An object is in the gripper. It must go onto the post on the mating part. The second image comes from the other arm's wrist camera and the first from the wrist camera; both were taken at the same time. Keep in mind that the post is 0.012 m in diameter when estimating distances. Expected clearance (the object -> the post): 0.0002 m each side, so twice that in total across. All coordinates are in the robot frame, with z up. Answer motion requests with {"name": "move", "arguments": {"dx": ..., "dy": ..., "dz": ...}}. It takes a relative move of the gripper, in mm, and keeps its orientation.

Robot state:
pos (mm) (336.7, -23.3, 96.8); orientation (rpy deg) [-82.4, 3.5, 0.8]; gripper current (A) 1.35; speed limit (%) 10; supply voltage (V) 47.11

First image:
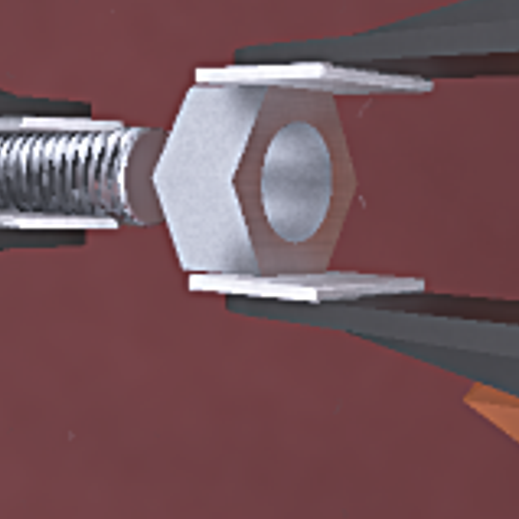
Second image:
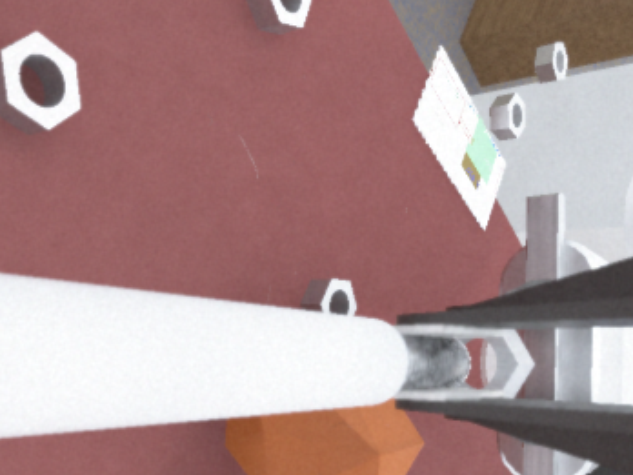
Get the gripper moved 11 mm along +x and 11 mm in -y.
{"name": "move", "arguments": {"dx": 11.0, "dy": -11.0, "dz": 0.0}}
